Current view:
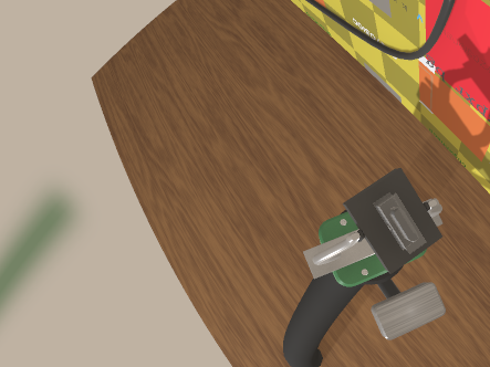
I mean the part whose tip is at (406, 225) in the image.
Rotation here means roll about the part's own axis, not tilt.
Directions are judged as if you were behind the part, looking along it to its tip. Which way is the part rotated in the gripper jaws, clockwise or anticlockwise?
clockwise
